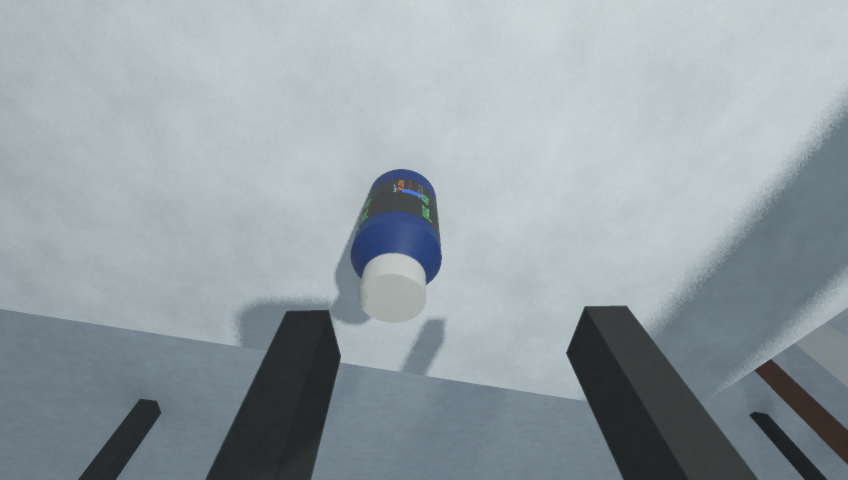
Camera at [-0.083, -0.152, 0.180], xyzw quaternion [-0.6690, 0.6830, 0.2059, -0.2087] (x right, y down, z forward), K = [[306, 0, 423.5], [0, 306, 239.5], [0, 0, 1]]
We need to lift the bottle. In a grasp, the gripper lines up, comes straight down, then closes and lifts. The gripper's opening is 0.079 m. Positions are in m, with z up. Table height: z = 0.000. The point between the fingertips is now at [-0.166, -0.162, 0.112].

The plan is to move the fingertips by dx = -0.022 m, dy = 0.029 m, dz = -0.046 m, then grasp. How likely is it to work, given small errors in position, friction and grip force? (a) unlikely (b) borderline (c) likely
c

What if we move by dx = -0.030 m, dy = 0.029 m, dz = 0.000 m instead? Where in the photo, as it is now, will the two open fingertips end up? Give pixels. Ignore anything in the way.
[274, 382] and [477, 379]
